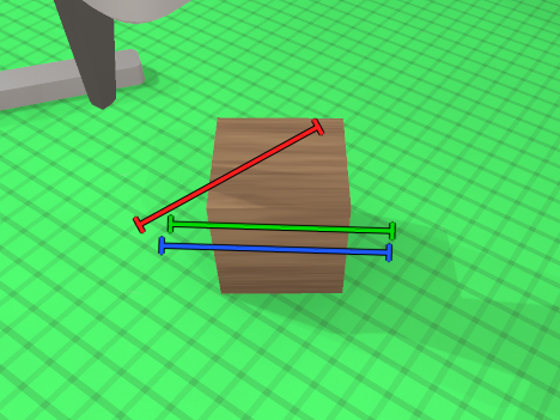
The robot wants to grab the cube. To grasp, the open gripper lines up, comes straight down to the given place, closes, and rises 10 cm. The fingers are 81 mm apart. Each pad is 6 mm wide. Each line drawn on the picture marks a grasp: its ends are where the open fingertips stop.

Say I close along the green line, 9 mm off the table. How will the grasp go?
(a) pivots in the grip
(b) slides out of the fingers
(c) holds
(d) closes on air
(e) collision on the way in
c
